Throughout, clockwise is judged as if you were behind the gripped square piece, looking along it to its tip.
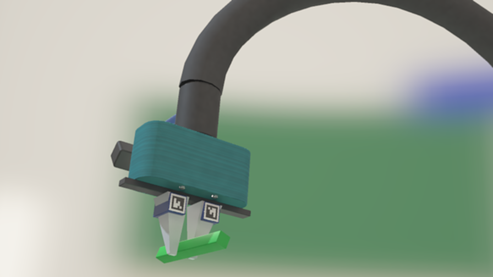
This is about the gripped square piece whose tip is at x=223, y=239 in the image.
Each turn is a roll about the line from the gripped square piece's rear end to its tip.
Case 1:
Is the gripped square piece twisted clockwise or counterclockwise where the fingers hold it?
Counterclockwise
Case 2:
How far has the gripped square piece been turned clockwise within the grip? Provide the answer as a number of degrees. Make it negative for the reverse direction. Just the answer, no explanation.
-19
